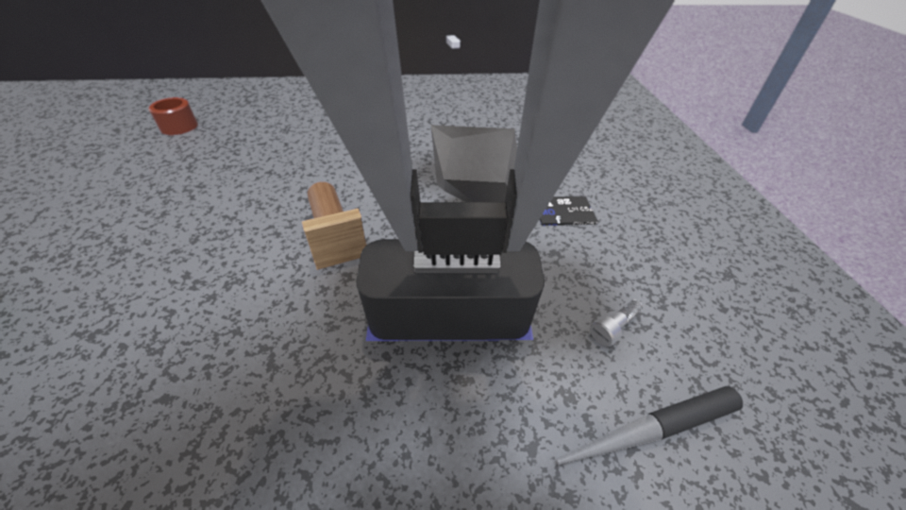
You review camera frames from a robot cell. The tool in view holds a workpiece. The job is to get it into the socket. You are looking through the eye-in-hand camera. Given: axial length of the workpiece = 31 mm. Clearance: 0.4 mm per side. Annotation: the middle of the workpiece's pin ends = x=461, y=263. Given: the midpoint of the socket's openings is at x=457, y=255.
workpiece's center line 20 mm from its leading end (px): x=462, y=230
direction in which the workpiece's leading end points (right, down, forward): [0.00, 0.55, 0.84]
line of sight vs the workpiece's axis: 32 deg
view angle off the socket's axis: 39 deg
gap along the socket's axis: 1.6 mm
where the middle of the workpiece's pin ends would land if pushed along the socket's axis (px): x=461, y=266
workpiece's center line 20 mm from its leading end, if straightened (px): x=464, y=225
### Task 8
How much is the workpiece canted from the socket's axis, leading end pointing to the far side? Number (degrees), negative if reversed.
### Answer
6
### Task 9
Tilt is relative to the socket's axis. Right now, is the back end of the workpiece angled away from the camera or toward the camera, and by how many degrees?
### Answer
Toward the camera, 6 degrees
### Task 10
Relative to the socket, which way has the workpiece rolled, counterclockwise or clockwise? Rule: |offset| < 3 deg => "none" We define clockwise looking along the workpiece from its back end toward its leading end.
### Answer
none
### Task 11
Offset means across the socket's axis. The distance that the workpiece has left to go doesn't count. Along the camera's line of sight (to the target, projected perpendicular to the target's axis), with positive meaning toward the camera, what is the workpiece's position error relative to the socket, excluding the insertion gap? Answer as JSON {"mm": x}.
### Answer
{"mm": 4.9}
